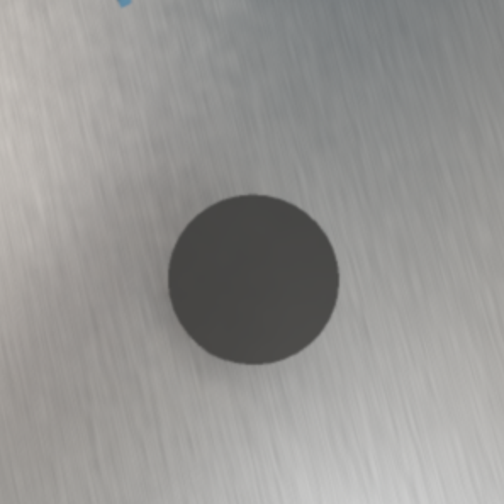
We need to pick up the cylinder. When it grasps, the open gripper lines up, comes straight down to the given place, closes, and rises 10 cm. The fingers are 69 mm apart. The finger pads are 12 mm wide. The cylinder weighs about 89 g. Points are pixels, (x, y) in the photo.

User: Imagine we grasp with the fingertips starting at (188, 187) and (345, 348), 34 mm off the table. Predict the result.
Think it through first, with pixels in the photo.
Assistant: Way in: clear.
The fingers overlap it by 23 mm from their tips.
Width at the pads: 45 mm
Once gripped, the pads press on it about 5° from head-on.
Weight: about 89 g
Center of mass: (247, 288), 8 mm horizontally from the middle of where it's gripped
The pads can hold that.
Answer: It's held firmly, and lifts cleanly.
